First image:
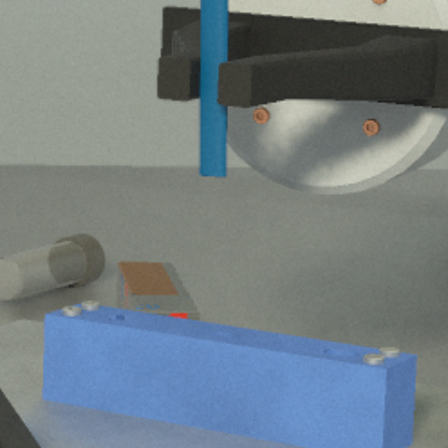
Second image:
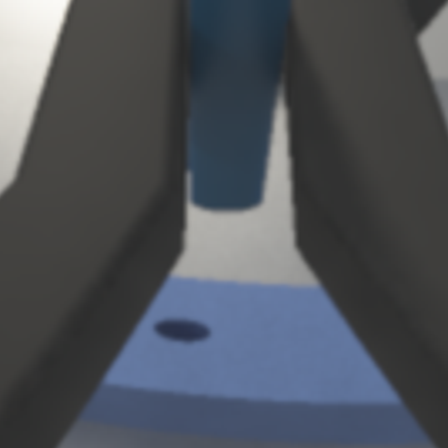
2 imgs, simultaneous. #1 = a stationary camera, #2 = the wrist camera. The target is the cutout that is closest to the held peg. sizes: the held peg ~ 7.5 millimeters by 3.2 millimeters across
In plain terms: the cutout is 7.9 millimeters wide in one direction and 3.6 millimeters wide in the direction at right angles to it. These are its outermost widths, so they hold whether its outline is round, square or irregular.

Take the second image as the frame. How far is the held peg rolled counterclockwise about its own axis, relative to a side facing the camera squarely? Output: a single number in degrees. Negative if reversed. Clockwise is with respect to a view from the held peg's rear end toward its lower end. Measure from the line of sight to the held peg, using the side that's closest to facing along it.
+4
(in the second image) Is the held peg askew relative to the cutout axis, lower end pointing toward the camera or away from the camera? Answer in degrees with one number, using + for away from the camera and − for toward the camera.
+2
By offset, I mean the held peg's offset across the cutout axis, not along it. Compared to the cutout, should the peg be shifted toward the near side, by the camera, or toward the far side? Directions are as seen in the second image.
Toward the far side, 1.9 mm.
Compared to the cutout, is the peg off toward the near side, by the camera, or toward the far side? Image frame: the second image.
Toward the near side, 1.9 mm.
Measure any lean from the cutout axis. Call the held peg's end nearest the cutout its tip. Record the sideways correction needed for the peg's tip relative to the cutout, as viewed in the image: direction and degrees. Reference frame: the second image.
Right, 2°
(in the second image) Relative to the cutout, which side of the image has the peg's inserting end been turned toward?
Left
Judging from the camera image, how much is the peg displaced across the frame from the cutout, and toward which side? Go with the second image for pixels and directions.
6.1 mm toward the right
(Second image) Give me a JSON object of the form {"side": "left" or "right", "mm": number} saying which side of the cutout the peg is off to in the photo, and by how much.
{"side": "right", "mm": 6.1}
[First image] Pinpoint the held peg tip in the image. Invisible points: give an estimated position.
[212, 176]
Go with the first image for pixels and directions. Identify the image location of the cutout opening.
[226, 334]
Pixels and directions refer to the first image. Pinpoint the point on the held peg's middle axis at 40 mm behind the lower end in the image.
[214, 19]
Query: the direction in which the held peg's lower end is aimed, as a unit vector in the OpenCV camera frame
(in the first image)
[-0.01, 0.99, 0.11]
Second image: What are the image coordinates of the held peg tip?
[226, 200]
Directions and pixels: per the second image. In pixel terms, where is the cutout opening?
[182, 330]
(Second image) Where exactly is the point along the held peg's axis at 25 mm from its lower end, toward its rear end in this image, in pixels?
[237, 51]
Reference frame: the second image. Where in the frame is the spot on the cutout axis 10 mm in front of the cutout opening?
[178, 303]
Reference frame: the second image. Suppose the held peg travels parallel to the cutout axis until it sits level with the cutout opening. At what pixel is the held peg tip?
[227, 340]
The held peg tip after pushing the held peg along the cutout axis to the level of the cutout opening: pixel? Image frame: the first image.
[206, 330]
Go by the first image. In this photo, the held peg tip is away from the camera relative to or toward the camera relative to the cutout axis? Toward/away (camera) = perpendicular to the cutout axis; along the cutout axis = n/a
Away
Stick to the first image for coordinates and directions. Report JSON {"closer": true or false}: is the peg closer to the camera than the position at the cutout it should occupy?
{"closer": false}
